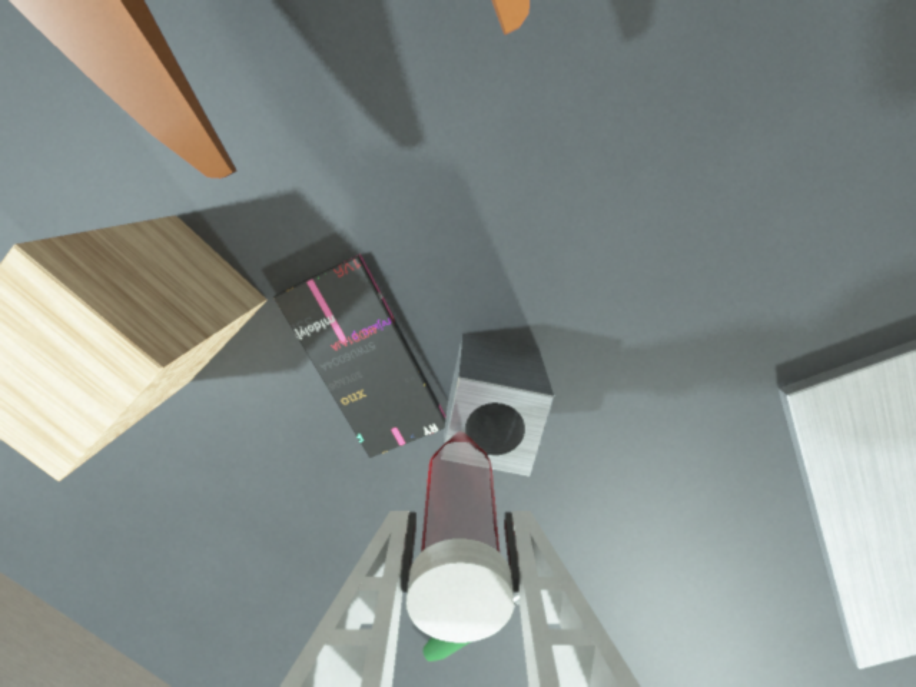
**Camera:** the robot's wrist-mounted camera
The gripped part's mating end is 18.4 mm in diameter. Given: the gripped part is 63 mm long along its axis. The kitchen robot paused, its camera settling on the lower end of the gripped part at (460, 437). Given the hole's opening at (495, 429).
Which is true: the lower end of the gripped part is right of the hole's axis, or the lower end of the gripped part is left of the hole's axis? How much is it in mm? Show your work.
Leading end at (460, 437), hole at (495, 429)
Gap along the axis ≈ 2.2 mm
Pushed straight in, it lands at (460, 434)
Its miss has a component of 34.6 px left
Scale that way ≈ 3.09 px/mm
Offset = 34.6 / 3.09 = 11.2 mm
Answer: Left, 11.2 mm

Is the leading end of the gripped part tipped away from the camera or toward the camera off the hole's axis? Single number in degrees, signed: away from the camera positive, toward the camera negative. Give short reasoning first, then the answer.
If it were straight, the gripped part would be seen about 30° from end-on
It's seen about 33° from end-on
Its back end leans 33 - 30 = 3° away from the camera, so its leading end points toward the camera
Answer: -3

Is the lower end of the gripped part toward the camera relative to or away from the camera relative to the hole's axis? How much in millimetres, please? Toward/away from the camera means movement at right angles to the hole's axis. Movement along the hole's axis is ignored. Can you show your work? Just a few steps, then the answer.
Leading end at (460, 437), hole at (495, 429)
Gap along the axis ≈ 2.2 mm
Pushed straight in, it lands at (460, 434)
Its miss has a component of 5.1 px away from the camera
Scale that way ≈ 2.72 px/mm
Offset = 5.1 / 2.72 = 1.9 mm
Answer: Away, 1.9 mm

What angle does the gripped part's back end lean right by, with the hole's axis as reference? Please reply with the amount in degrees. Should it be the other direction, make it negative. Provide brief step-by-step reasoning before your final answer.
Leading end at (460, 437)
50 mm back along its center line: (460, 556)
If it were straight, that would be at (452, 549)
The difference has a component of 7.5 px right
At about 4.36 px/mm, that's 7.5 / 4.36 = 1.7 mm
Its back end leans asin(1.7 / 50) = 2° that way, so its leading end points left
Answer: 2
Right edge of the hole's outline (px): (525, 429)
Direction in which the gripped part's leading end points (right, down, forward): [0.00, -0.38, 0.92]
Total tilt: 3°
